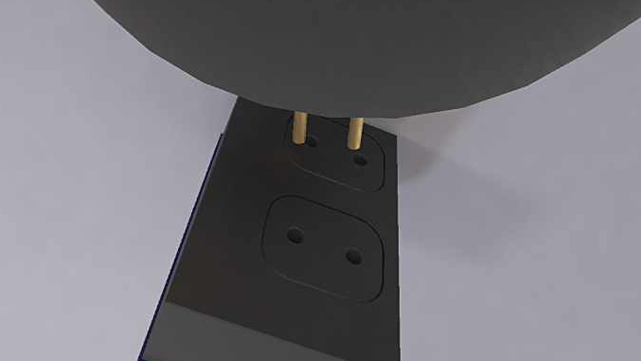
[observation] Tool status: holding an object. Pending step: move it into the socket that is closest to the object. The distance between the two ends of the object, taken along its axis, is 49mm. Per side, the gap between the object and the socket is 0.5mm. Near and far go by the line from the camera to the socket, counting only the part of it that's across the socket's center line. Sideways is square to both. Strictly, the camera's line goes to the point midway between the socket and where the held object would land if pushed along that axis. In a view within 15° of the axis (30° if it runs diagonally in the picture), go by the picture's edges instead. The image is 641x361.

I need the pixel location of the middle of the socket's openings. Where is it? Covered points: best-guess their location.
x=336, y=150

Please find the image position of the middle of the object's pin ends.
x=326, y=144

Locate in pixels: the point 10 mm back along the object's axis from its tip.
x=328, y=119

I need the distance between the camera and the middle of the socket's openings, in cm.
19.8 cm

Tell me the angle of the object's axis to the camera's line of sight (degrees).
56.4°

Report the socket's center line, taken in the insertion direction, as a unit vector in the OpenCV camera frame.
[-0.34, 0.69, 0.63]

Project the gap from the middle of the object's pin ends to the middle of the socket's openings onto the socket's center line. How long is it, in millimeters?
5 mm

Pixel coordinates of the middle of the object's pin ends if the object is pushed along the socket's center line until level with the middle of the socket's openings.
x=320, y=153

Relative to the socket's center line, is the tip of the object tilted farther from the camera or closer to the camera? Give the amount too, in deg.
Closer, 3.1°

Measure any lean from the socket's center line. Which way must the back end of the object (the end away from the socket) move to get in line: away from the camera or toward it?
Toward it

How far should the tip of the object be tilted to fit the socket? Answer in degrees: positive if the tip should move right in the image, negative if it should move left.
-20.1°

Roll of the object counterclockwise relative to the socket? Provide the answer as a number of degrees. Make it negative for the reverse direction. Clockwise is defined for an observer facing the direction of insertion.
0.0

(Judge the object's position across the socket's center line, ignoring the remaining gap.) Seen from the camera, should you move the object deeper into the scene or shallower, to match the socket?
Deeper

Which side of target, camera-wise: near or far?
Near.
